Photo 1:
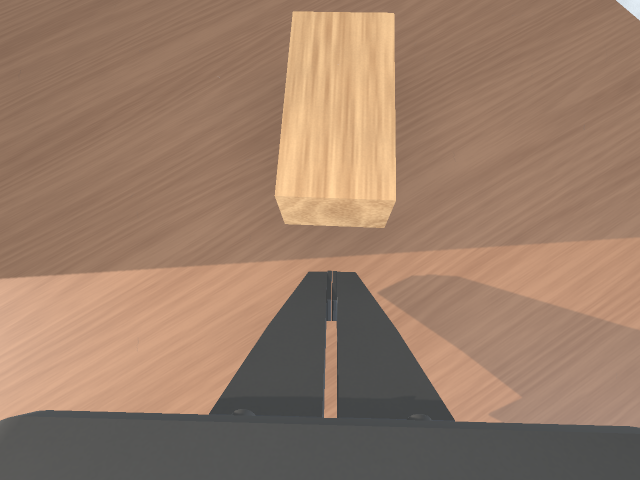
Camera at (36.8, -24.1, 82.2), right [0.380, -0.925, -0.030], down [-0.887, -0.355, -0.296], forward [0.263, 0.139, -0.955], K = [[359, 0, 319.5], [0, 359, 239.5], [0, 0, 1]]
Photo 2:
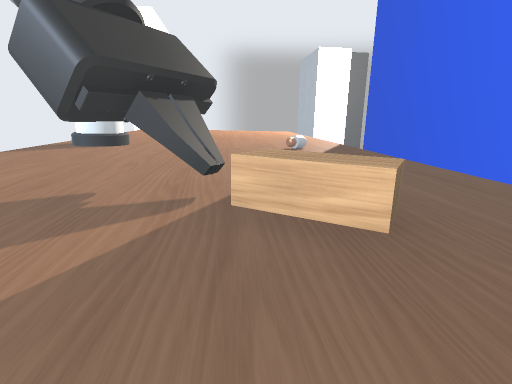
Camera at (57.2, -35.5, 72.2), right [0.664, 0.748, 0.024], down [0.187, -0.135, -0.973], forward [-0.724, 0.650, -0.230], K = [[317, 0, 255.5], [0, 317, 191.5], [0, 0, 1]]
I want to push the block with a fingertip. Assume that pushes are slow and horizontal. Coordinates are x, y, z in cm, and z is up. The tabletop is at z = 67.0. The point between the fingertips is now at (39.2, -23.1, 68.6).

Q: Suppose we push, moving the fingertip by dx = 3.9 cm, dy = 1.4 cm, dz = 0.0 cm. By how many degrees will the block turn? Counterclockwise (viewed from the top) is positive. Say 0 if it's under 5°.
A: 0

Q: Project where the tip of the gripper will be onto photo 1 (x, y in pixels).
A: (336, 182)

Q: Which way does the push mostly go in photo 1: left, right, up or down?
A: up

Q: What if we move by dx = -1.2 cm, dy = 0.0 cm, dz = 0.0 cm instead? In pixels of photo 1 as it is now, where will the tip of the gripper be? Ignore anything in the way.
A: (319, 310)

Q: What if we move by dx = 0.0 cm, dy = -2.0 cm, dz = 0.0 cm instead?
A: (382, 300)

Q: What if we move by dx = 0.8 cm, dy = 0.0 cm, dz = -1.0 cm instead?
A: (338, 268)

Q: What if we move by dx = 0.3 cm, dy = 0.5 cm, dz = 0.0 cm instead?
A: (324, 268)

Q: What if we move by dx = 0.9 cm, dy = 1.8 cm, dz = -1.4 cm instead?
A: (300, 252)
